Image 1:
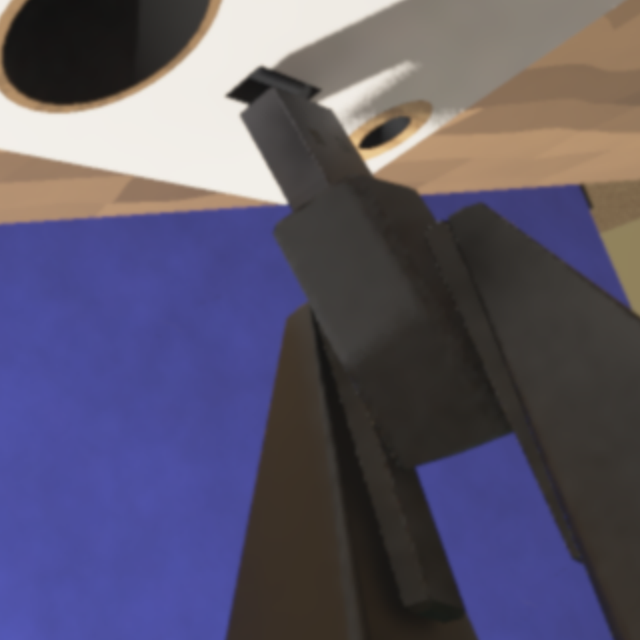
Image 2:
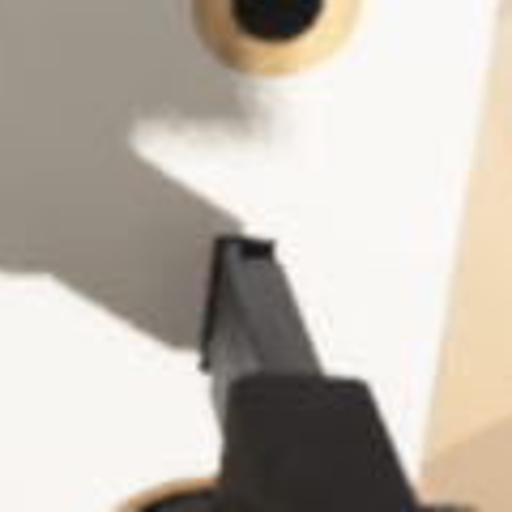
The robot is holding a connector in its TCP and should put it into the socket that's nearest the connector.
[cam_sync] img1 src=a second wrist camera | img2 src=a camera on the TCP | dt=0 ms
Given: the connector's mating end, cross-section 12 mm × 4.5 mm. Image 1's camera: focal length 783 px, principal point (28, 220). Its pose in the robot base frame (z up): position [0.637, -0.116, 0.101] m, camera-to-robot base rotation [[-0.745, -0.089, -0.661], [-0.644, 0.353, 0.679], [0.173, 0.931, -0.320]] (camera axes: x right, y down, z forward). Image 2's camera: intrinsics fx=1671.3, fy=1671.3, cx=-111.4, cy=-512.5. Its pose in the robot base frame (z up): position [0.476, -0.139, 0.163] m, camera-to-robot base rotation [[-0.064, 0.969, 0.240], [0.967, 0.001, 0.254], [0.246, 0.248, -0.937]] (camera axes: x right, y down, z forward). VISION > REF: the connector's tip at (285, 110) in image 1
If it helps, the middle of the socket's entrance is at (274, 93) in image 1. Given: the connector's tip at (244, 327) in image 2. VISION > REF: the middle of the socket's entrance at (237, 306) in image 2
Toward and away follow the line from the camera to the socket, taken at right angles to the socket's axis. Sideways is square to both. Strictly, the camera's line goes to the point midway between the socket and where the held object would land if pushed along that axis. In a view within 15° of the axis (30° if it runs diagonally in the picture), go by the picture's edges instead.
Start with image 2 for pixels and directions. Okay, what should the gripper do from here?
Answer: It's lined up and straight, so push it straight in.
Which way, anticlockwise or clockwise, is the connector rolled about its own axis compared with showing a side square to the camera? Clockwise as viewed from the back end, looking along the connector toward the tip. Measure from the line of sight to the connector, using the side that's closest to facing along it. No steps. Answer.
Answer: Clockwise
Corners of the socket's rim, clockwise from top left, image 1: (222, 96), (260, 64), (323, 89), (287, 118)
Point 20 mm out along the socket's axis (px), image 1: (372, 257)
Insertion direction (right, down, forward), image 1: [-0.31, -0.83, 0.46]
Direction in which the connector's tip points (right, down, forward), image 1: [-0.31, -0.84, 0.45]
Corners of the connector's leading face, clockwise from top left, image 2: (223, 256), (283, 258), (264, 396), (205, 394)
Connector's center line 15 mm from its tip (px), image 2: (300, 492)
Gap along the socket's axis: 2 mm
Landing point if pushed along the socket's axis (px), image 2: (237, 304)
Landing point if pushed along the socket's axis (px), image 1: (275, 93)
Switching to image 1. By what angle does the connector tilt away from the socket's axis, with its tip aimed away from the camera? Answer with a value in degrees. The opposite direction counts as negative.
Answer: -1
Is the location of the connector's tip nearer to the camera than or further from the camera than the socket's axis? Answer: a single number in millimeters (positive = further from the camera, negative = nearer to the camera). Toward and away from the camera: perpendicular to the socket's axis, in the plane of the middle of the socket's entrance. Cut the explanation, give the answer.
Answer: 0
